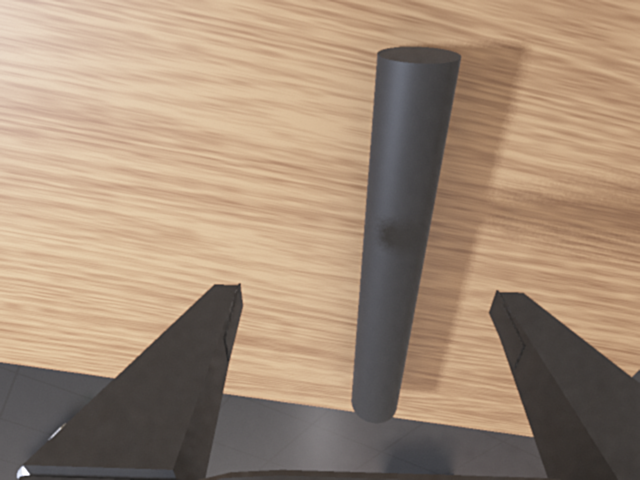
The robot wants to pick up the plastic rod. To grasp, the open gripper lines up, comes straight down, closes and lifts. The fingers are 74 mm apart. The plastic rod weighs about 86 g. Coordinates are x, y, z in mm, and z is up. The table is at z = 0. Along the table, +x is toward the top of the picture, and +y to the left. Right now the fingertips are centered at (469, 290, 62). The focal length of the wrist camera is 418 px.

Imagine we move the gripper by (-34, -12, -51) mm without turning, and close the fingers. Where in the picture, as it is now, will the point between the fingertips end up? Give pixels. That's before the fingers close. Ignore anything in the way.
(381, 275)

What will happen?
It's held firmly, and lifts cleanly.
